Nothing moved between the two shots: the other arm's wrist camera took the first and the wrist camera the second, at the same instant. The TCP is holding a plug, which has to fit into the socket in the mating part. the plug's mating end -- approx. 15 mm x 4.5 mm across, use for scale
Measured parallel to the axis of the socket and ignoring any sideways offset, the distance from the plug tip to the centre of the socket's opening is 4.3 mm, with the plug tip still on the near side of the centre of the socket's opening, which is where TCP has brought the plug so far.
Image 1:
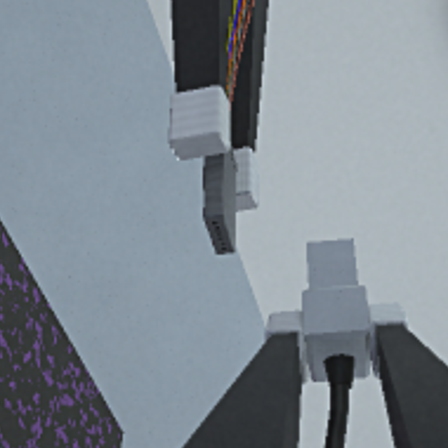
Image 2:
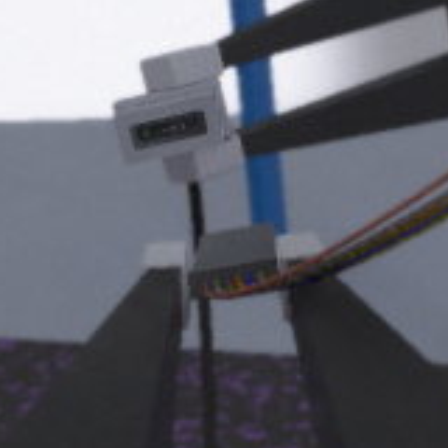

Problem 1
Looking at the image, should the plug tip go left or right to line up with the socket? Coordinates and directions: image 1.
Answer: Right
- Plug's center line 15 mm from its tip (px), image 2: (236, 259)

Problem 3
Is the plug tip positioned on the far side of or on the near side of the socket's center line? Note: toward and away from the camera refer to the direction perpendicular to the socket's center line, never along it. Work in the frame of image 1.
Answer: Near side

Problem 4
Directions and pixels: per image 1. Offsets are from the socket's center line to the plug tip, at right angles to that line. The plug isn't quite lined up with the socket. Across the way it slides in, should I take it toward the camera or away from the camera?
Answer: away
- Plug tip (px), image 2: (239, 238)
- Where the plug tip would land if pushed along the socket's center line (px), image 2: (239, 232)
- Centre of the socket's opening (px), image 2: (168, 130)
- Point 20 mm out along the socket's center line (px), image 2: (161, 144)

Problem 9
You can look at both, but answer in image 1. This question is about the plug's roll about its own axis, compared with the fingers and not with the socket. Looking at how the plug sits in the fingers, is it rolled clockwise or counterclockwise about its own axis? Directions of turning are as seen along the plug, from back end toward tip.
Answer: Counterclockwise
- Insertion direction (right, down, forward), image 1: [0.09, 0.82, -0.56]
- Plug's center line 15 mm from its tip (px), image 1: (220, 184)
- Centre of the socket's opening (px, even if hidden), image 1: (331, 264)
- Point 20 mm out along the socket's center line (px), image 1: (326, 194)
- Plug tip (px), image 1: (219, 236)
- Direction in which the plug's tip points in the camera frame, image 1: [0.09, 0.79, -0.60]
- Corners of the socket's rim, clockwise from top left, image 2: (128, 126), (202, 109), (208, 133), (134, 150)

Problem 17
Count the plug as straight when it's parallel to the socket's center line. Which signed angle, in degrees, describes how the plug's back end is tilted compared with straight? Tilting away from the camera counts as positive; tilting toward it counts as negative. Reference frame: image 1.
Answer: +3°

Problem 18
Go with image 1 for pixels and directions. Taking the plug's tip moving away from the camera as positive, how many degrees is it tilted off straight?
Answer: -3°

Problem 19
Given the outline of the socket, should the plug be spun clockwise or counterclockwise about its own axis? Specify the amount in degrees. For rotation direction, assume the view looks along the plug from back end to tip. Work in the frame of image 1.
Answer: 2° counterclockwise
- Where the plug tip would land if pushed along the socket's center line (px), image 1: (219, 252)

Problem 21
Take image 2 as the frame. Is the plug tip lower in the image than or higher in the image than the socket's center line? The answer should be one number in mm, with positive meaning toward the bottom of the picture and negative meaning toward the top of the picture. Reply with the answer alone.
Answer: 21.8

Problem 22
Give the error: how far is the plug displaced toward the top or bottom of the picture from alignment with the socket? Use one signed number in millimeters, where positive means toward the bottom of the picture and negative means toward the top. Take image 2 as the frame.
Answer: +21.8 mm
